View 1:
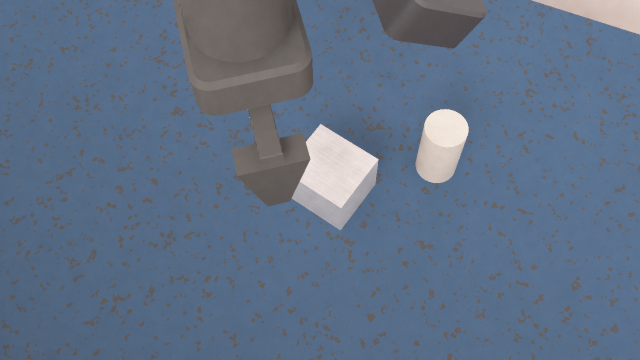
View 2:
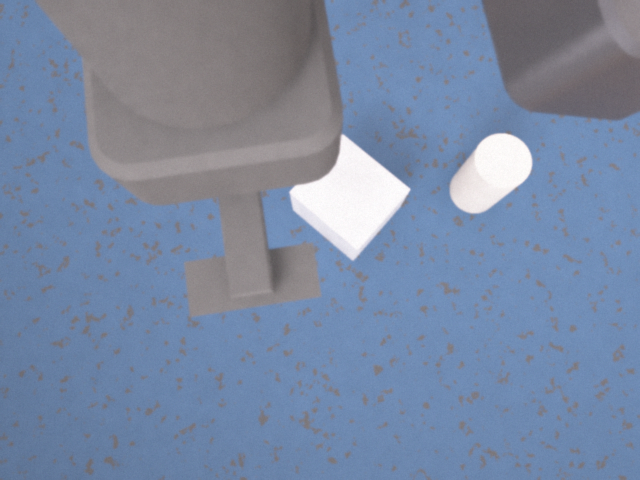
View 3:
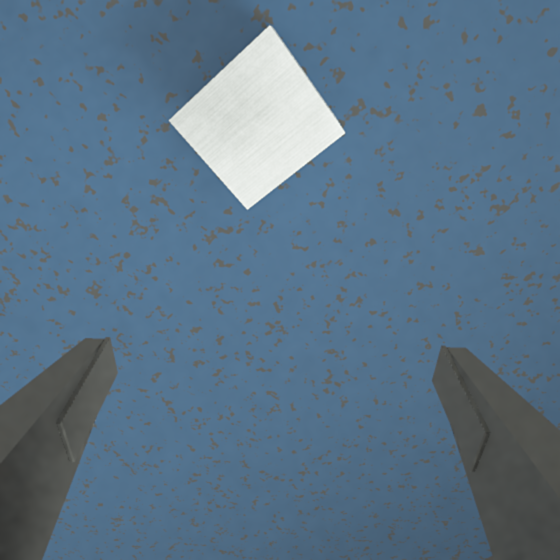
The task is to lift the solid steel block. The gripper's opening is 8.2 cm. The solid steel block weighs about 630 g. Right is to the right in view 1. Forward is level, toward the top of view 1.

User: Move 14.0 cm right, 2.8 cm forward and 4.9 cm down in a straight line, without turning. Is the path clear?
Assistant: Yes.
